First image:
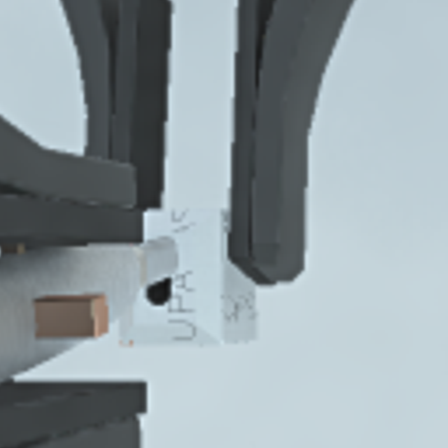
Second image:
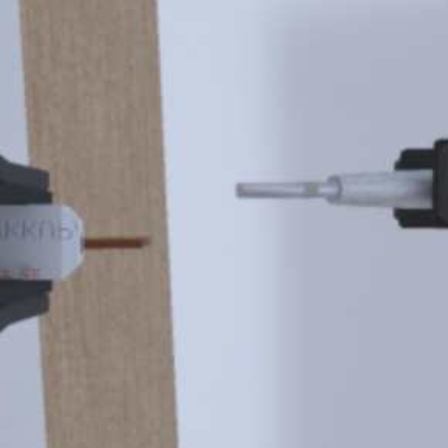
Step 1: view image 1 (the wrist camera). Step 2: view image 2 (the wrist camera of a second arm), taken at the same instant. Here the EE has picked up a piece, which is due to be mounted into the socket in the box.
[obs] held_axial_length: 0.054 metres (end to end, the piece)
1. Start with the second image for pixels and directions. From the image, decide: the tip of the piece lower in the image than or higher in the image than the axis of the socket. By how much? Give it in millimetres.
8.7 mm higher
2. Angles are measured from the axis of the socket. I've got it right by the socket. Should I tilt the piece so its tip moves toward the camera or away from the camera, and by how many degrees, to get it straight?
Tip away from the camera, 7.2°
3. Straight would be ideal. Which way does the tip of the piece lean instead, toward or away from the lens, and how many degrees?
Toward the lens, 7.2°
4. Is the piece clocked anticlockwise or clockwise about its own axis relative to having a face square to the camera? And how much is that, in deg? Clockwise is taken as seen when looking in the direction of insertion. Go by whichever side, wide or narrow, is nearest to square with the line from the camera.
Can't tell exactly from this view: somewhere between 12.0° clockwise and 18.0° anticlockwise. I'd look again from closer, or from another side.
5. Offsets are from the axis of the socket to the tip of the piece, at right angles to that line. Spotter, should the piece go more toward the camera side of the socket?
No
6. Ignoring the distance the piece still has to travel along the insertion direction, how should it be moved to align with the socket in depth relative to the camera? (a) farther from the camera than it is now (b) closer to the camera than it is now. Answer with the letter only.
a
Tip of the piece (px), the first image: x=165, y=256
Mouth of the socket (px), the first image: x=157, y=286
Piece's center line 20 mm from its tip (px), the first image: x=90, y=284
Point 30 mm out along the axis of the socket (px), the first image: x=55, y=287
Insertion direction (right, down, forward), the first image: [0.40, 0.01, 0.92]
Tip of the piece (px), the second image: x=238, y=190
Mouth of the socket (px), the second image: x=80, y=245
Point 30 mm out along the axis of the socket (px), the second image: x=271, y=245
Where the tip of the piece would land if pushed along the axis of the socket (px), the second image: x=79, y=192
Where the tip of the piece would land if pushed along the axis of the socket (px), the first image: x=236, y=259
